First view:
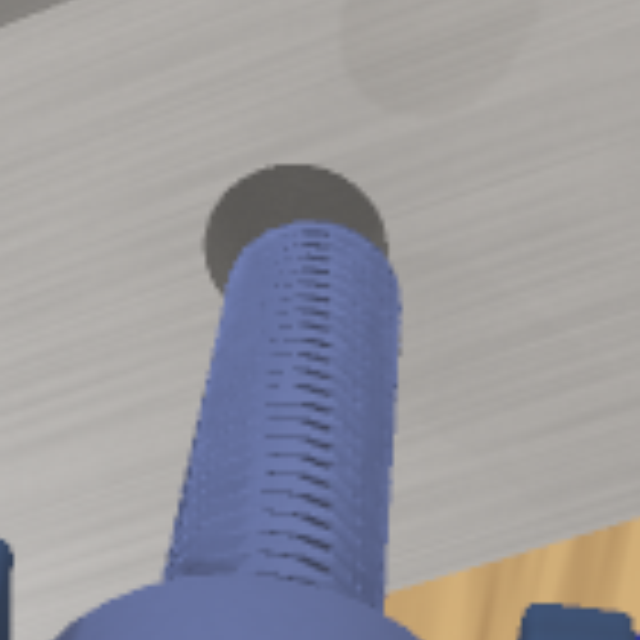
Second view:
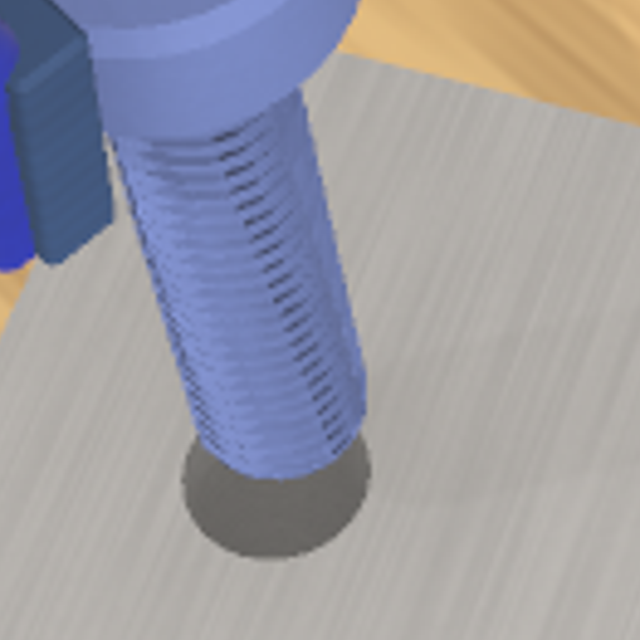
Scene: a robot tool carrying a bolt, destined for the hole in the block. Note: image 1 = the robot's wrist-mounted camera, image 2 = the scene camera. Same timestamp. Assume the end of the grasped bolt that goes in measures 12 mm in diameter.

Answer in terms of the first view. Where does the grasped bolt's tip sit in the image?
[314, 297]

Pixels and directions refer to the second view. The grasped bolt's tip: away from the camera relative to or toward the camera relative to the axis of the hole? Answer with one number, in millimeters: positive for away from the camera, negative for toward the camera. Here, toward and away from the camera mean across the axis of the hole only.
0.8

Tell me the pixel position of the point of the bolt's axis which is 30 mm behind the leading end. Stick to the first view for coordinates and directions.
[280, 537]

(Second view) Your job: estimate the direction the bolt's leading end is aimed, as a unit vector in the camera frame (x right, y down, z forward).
[0.09, 0.57, 0.82]

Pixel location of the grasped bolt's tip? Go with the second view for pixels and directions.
[281, 405]

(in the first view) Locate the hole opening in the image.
[295, 249]

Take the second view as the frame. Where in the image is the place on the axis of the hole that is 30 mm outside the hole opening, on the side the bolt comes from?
[219, 242]

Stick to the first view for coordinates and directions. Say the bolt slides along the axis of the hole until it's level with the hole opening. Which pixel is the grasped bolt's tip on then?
[319, 251]

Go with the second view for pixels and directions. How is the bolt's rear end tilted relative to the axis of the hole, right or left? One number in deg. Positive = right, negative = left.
-1

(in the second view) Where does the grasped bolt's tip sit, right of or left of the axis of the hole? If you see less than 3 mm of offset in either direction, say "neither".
neither

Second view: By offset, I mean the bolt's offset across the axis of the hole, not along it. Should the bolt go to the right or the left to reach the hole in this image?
The left

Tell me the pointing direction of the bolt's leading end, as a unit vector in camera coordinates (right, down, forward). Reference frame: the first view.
[0.07, -0.53, 0.84]

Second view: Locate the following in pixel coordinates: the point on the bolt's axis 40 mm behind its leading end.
[195, 75]

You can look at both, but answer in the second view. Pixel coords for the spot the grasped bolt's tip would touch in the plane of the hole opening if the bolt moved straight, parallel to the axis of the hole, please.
[294, 458]

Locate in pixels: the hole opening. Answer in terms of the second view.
[276, 474]
